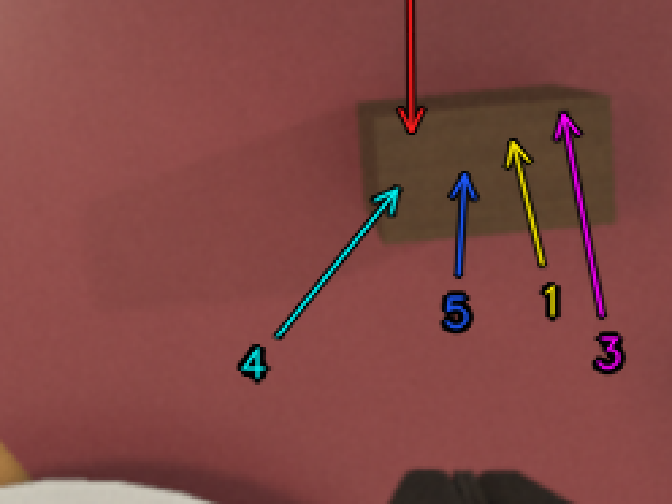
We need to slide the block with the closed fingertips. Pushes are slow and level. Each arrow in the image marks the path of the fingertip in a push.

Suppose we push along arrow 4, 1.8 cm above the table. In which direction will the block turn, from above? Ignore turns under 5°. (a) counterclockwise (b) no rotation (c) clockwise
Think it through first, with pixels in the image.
The push goes from (278, 335) to (396, 190).
In the image, it goes mostly up.
The center of mass is at (475, 157). Projected to the push's height, it's at (471, 155).
The push's line passes left of the center of mass.
Pushing up, left of the center of mass, turns it clockwise.
Answer: c
